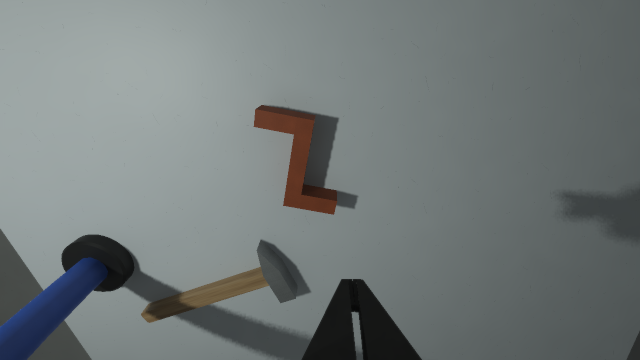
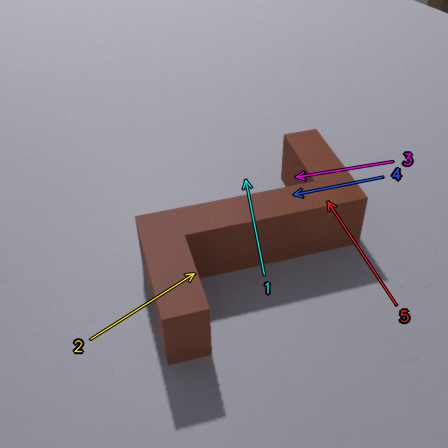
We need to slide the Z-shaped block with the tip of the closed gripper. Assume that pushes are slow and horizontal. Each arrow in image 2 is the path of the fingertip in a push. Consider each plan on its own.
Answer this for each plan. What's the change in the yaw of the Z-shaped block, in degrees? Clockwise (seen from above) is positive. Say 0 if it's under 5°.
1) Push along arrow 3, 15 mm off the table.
-10
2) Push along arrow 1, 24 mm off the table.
0
